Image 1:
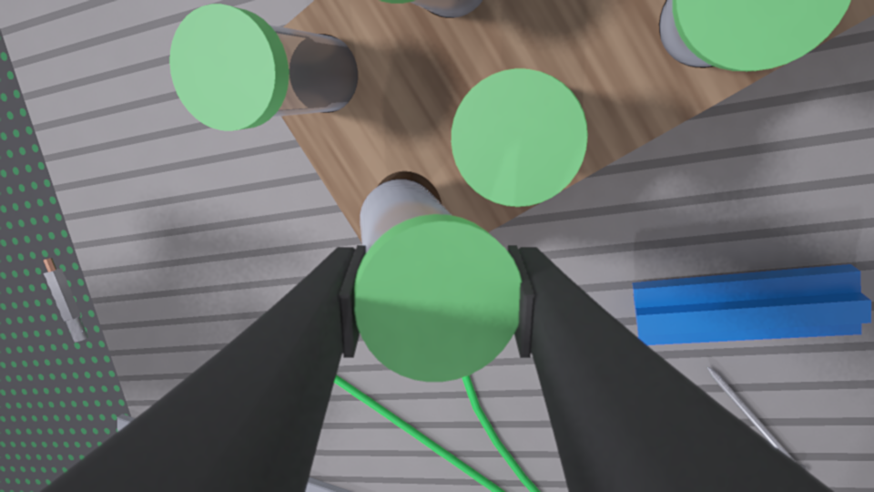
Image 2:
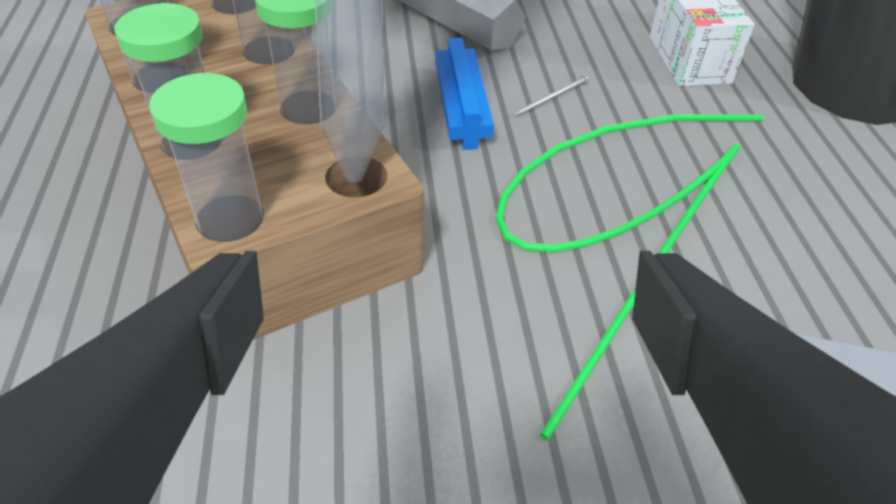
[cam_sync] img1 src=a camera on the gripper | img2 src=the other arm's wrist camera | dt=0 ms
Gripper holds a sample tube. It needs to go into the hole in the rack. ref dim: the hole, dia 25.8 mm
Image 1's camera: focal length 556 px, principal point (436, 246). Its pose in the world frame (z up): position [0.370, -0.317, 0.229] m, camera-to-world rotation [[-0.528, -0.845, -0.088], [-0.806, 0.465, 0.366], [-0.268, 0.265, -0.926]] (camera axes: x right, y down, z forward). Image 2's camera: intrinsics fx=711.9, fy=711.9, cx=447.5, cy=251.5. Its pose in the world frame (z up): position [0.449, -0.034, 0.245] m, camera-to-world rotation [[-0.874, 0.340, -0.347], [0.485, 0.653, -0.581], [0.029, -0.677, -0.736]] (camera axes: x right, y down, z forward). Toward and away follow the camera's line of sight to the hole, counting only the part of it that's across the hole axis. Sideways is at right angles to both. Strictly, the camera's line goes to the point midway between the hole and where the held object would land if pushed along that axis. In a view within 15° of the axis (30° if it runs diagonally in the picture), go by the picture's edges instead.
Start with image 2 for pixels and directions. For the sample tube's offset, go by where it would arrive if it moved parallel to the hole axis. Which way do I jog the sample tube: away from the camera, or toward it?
away
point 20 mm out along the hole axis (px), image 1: (386, 220)
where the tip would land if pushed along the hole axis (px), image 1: (395, 206)
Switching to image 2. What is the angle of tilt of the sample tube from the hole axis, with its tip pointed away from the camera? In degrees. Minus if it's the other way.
-24
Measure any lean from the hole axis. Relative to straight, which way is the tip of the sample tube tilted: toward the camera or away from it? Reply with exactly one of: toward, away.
toward
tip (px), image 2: (354, 180)
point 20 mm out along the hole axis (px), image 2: (353, 137)
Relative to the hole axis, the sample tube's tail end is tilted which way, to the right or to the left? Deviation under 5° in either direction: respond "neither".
neither
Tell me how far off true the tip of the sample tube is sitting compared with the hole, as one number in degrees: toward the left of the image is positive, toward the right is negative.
3°
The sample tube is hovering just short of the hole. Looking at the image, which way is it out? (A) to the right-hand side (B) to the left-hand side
B
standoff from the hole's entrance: 1.4 mm
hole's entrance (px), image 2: (356, 176)
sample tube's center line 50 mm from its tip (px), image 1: (410, 240)
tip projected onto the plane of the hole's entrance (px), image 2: (354, 182)
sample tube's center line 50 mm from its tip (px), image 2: (350, 54)
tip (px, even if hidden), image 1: (394, 207)
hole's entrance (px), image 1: (406, 207)
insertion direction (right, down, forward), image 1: [0.27, -0.26, 0.93]
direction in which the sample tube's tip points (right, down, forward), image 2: [-0.02, 0.92, 0.39]
